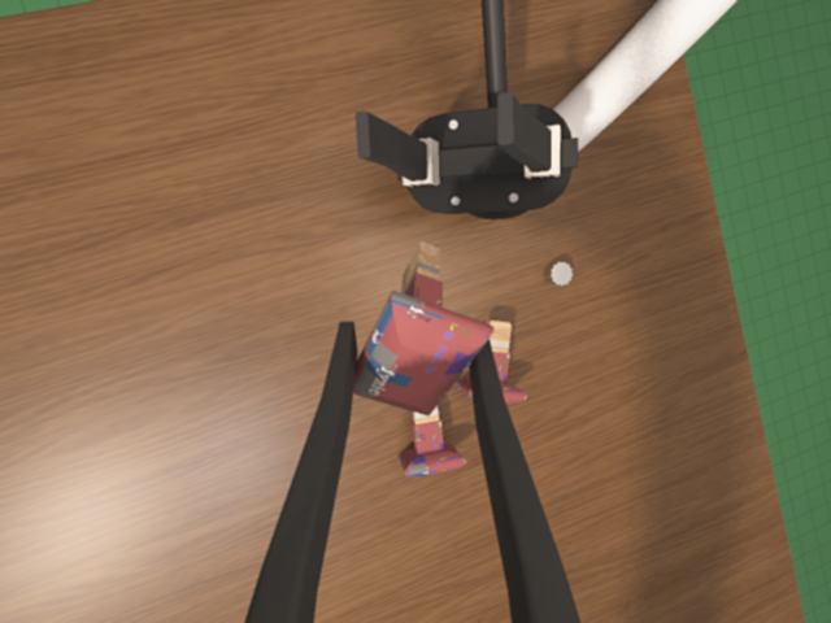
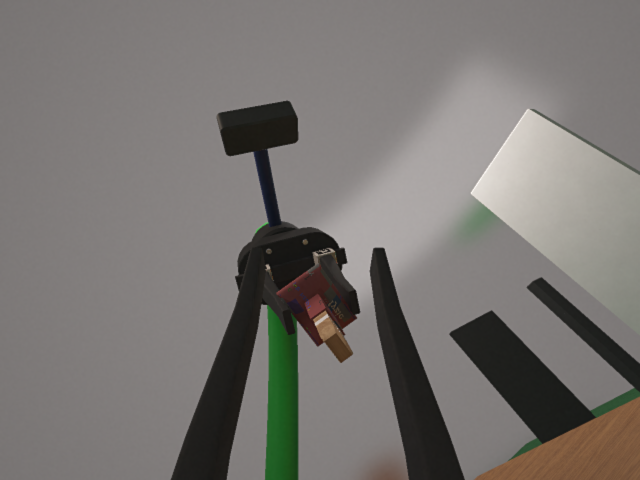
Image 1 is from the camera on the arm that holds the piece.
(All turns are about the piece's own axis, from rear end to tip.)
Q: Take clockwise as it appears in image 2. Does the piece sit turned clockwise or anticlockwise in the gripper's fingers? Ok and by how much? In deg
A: 22° anticlockwise
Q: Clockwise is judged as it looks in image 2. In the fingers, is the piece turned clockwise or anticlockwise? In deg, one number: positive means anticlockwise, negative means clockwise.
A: 22
